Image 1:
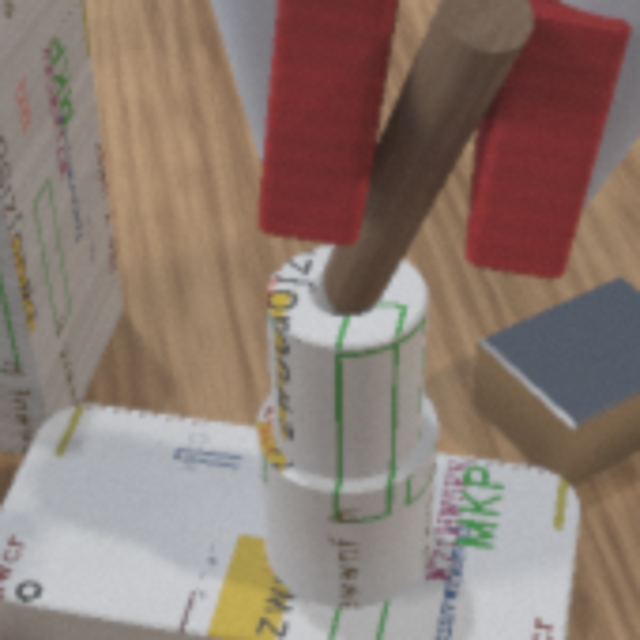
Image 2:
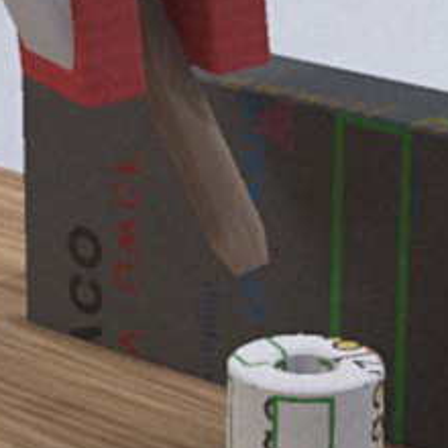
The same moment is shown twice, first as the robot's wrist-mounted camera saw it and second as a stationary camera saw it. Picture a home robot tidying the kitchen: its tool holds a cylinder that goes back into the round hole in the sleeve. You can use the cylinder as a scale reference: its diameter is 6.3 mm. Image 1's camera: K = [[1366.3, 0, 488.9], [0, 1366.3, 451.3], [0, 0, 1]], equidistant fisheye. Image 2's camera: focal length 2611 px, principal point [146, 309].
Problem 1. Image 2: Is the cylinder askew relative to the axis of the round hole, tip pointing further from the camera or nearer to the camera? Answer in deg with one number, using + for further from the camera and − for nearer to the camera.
-17.1
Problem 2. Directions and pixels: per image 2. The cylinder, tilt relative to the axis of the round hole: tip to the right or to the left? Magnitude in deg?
25.0° right
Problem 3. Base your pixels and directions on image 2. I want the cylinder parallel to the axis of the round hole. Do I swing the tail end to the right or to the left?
right
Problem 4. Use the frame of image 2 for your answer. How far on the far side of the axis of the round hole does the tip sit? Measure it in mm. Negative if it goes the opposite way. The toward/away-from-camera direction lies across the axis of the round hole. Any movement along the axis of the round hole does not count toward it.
8.3
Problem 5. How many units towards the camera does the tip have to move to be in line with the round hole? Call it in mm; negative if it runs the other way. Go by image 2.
8.3
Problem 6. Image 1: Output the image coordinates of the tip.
[347, 295]
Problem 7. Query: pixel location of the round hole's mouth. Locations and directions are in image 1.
[346, 291]
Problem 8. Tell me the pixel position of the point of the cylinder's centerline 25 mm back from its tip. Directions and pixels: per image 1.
[401, 183]
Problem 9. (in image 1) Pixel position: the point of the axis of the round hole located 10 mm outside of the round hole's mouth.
[347, 217]
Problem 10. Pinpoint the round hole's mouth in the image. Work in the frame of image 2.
[305, 361]
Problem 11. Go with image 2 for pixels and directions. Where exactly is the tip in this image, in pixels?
[252, 269]
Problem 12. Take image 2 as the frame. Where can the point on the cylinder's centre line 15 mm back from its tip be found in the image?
[198, 150]
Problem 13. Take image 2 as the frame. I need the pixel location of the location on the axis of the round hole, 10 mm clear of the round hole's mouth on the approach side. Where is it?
[307, 277]
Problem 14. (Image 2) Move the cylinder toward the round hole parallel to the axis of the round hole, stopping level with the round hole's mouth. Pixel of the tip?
[251, 335]
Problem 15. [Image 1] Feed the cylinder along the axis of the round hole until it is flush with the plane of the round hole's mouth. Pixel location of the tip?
[347, 355]
